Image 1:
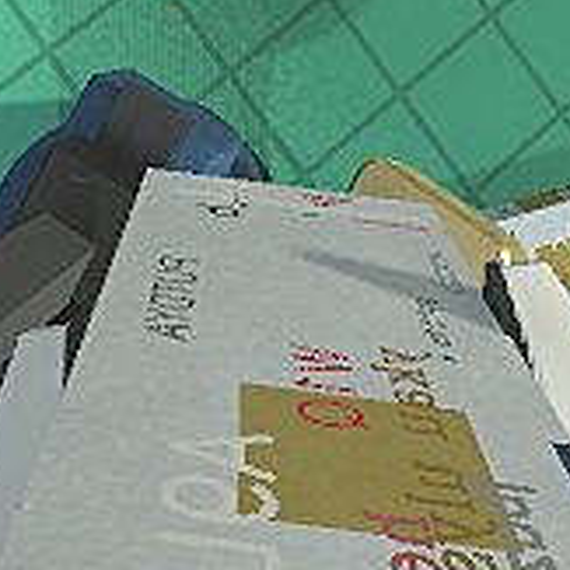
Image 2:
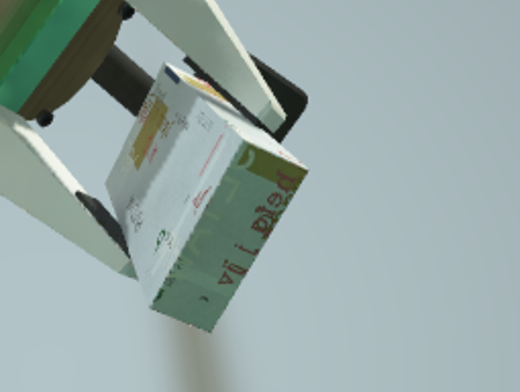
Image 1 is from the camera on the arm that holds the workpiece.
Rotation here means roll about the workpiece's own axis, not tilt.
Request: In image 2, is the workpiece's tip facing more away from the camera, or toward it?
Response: toward
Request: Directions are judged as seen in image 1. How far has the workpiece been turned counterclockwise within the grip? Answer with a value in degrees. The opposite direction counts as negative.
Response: -13.9
